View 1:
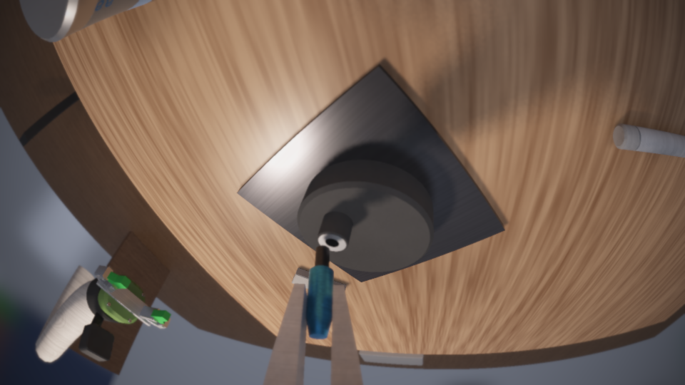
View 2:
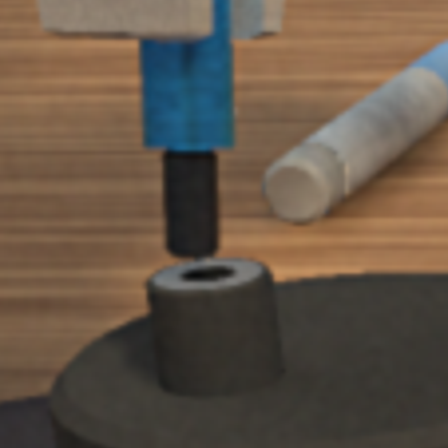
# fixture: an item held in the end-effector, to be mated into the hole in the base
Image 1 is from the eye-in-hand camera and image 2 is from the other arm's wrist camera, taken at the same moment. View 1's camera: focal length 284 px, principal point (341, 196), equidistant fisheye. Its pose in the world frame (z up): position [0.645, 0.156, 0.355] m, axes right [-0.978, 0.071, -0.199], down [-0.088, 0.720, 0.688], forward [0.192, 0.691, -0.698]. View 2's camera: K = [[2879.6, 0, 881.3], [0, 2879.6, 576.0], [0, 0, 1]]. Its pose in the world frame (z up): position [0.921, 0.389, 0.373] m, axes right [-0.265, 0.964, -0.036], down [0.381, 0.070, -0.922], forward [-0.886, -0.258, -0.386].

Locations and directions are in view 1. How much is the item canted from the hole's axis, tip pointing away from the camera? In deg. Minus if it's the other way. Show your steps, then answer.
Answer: Tip at (323, 247)
30 mm back along its center line: (318, 320)
If it were straight, that would be at (302, 318)
The difference has a component of 1.4 px toward the camera
At about 0.94 px/mm, that's 1.4 / 0.94 = 1.5 mm
Its back end leans asin(1.5 / 30) = 3° that way, so its tip points away from the camera
=> 3

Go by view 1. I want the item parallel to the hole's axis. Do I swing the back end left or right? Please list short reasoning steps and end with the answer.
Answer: Tip at (323, 247)
30 mm back along its center line: (318, 320)
If it were straight, that would be at (302, 318)
The difference has a component of 16.7 px right
At about 3.02 px/mm, that's 16.7 / 3.02 = 5.5 mm
Its back end leans asin(5.5 / 30) = 11° that way, so its tip points left
=> left
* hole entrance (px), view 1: (332, 242)
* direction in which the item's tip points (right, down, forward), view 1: [0.01, -0.69, 0.72]
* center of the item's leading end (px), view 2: (193, 257)
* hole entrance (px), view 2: (208, 274)
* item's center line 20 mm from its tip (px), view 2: (186, 55)
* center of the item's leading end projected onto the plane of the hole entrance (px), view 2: (196, 283)
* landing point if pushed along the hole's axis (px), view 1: (324, 242)

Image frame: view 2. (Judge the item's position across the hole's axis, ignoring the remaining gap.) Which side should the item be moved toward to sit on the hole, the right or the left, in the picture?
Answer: right

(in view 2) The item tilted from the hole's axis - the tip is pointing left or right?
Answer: left

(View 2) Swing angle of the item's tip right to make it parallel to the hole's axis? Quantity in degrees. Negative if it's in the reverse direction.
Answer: 5
